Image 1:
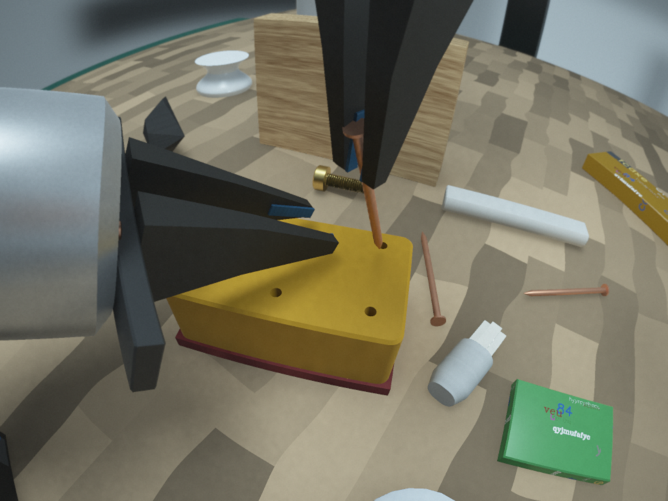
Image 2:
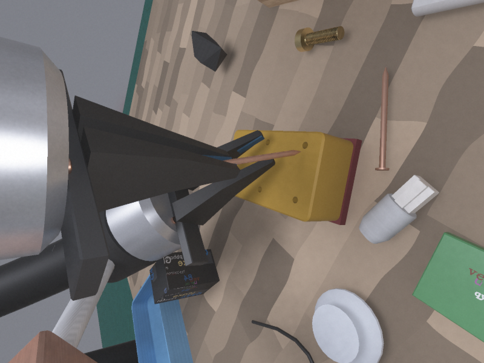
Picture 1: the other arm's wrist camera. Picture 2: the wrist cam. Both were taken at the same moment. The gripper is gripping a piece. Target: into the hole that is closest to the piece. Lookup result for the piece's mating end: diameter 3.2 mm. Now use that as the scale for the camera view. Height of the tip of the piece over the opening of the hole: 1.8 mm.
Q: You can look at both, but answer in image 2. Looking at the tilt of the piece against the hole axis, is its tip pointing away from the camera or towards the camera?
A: towards
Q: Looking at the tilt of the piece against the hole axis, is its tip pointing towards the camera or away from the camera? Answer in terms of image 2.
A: towards
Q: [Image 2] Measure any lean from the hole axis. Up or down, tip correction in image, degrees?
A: Down 17°
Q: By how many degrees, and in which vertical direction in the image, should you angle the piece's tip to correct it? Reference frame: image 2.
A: 17° down
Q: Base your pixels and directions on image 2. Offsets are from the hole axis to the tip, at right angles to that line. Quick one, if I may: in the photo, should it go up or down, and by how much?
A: Up, 4.0 mm
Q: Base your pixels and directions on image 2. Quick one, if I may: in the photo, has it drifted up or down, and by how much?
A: Down, 4.0 mm
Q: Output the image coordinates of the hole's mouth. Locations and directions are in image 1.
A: [382, 245]
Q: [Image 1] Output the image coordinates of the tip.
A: [379, 248]
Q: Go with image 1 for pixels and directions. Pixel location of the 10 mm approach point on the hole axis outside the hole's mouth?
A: [386, 225]
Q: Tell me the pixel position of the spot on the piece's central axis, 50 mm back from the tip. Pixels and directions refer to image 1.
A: [360, 149]
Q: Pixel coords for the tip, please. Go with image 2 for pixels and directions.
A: [300, 151]
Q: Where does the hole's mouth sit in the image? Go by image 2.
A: [305, 145]
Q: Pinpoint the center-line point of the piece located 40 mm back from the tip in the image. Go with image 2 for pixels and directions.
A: [236, 161]
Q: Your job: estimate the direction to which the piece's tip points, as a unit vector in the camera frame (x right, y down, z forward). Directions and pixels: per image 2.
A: [0.90, -0.17, 0.40]
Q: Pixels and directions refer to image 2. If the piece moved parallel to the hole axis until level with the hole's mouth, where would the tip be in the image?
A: [302, 152]
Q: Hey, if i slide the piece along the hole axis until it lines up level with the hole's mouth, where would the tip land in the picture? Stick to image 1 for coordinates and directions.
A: [378, 252]
